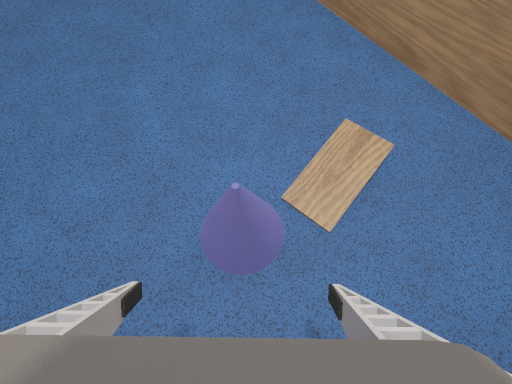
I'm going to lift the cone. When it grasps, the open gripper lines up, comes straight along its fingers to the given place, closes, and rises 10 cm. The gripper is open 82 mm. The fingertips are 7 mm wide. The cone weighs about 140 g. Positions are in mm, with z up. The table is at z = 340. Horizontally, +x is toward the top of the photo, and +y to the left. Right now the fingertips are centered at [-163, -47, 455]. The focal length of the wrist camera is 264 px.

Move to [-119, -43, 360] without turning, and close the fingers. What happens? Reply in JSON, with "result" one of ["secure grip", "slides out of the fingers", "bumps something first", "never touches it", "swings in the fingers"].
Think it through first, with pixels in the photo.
Open fingertips: [190, 252] and [288, 253]
Their height above the table: 20 mm
Way in: clear.
The fingers overlap it by 7 mm from their tips.
They meet a corner or a slope.
That's too steep for friction to hold.
Answer: {"result": "slides out of the fingers"}

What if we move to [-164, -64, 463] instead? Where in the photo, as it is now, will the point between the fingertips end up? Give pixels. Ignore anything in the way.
[274, 290]

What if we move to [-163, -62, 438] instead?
[267, 296]
